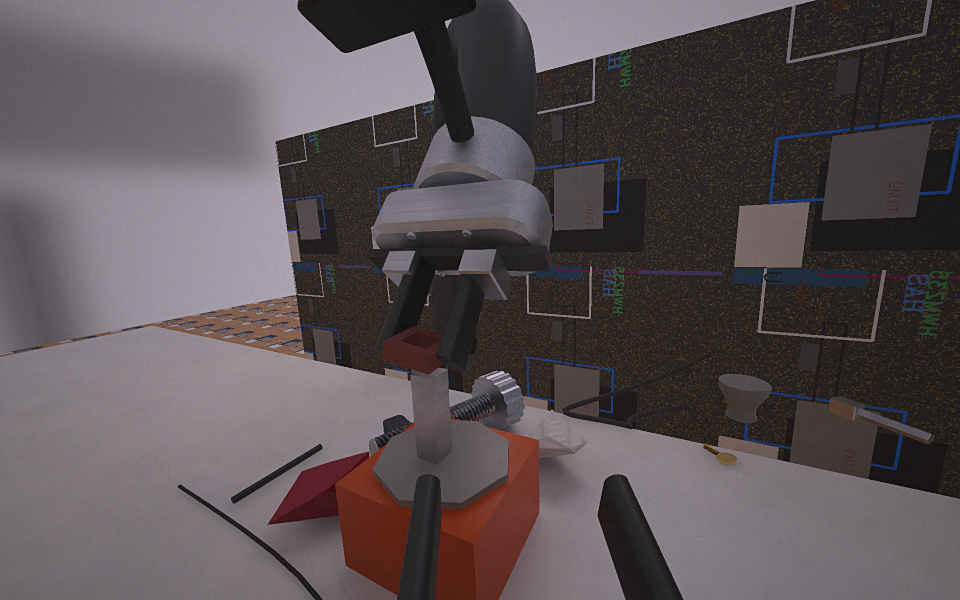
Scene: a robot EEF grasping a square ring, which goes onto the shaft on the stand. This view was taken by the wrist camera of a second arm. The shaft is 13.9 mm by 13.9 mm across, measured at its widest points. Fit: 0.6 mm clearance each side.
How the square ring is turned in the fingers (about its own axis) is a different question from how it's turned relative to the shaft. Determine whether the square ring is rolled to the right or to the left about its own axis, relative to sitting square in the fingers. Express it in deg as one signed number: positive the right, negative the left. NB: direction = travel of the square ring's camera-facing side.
0
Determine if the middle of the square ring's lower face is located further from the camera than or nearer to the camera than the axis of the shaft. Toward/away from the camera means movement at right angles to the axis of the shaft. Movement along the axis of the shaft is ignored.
nearer
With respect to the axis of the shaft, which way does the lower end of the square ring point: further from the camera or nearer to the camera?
further
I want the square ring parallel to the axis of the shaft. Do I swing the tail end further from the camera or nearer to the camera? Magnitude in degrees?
further, 6 degrees
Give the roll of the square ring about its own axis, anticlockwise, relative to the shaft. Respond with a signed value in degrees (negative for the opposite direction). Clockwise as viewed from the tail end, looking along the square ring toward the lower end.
3
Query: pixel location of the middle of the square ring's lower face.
x=420, y=356
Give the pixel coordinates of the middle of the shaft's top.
x=429, y=371
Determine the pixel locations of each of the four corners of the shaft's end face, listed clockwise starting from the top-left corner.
x=410, y=374, x=426, y=365, x=447, y=369, x=432, y=379
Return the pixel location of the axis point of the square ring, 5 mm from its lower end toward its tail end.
x=420, y=347
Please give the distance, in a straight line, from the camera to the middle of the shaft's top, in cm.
19.5 cm
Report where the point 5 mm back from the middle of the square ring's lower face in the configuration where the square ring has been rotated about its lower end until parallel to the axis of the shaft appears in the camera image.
x=419, y=347
